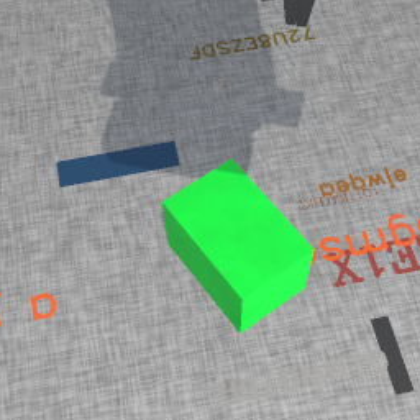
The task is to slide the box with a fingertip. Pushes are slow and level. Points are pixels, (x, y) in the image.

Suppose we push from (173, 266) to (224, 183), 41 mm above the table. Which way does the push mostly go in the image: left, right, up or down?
up

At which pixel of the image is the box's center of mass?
(235, 246)

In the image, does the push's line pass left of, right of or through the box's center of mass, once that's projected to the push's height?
Left of it

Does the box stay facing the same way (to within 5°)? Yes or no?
No
